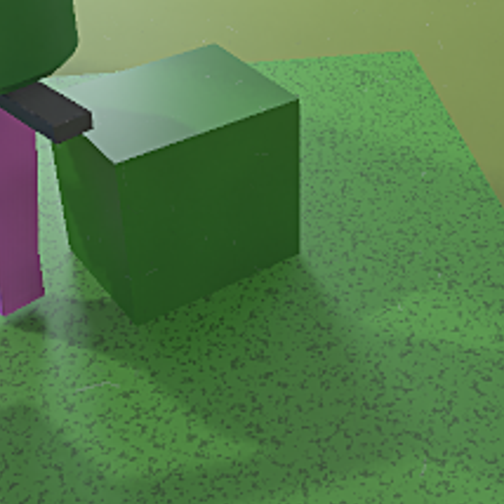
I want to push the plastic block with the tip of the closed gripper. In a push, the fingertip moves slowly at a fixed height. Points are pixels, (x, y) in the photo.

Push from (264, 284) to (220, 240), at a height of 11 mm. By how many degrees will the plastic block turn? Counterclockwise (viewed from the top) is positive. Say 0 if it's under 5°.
10
